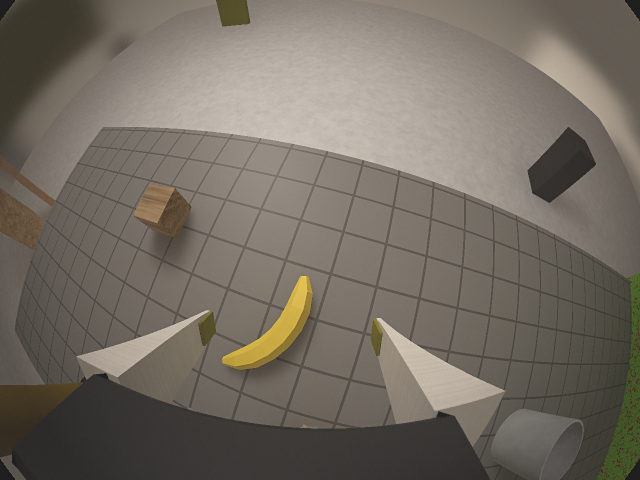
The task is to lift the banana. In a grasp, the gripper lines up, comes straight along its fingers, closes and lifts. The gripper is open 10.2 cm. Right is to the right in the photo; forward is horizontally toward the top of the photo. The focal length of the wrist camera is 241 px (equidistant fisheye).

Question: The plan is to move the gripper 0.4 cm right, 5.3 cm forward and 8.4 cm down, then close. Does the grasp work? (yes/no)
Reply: no

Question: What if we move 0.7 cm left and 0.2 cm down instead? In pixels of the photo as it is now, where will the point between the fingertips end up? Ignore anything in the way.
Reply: (279, 327)

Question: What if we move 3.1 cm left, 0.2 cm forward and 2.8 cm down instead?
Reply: (254, 324)

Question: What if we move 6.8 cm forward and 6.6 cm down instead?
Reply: (300, 256)

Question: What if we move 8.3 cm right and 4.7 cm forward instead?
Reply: (411, 256)

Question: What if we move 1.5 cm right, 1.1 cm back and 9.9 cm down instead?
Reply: (316, 339)

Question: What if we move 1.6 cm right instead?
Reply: (316, 328)

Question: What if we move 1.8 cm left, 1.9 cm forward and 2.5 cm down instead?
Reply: (270, 302)

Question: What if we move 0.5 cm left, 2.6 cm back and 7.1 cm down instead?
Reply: (293, 356)
